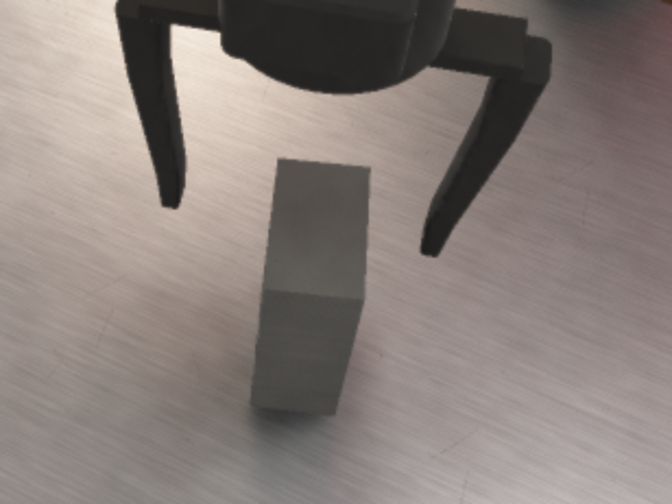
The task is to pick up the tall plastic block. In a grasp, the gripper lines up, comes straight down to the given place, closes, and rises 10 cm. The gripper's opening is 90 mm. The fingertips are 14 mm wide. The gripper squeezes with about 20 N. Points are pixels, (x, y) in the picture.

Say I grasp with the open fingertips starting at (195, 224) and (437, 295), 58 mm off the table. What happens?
It's held firmly, and lifts cleanly.
